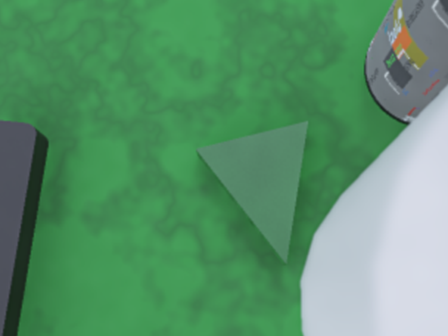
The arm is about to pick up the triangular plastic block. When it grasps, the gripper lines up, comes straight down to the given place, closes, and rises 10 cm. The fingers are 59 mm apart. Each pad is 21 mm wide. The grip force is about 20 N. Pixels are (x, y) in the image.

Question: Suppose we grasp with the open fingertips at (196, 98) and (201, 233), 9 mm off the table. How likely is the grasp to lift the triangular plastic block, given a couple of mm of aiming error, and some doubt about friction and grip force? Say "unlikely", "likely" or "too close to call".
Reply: too close to call
